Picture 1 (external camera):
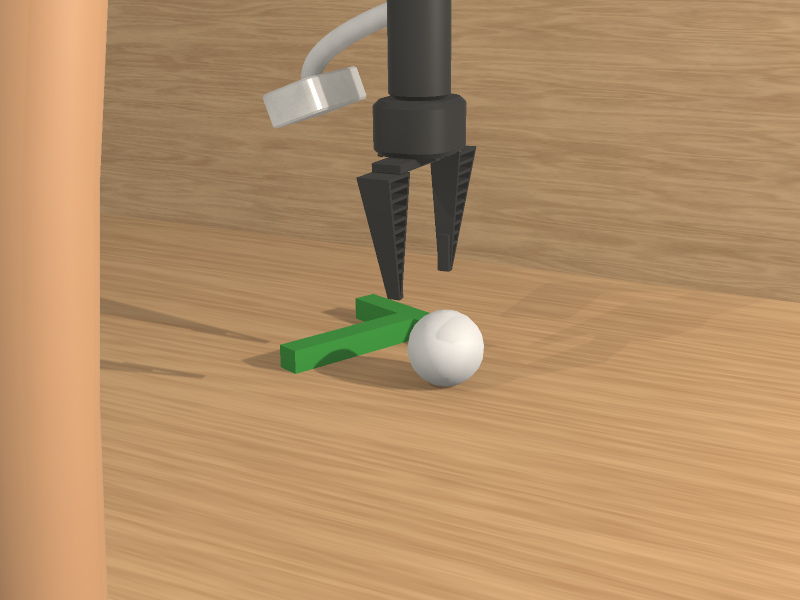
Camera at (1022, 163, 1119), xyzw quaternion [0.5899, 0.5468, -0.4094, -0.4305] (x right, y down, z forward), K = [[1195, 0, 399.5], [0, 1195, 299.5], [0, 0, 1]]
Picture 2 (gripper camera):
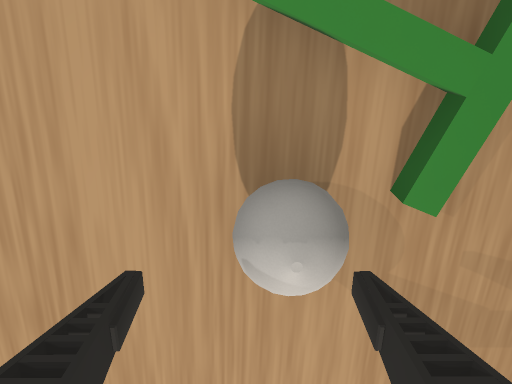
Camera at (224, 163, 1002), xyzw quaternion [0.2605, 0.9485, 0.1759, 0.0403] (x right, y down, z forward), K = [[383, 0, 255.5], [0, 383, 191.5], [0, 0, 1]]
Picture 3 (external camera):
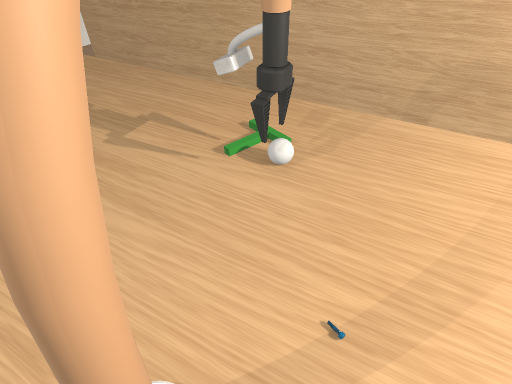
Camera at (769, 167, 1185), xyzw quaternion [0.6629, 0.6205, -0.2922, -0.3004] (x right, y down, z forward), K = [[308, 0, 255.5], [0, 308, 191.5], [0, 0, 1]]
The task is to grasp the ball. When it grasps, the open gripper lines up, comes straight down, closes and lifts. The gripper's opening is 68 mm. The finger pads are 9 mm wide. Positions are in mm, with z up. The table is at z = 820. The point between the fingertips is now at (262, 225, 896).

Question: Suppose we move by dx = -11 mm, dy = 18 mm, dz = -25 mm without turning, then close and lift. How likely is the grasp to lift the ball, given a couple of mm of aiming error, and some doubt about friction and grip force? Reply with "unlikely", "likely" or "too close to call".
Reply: unlikely
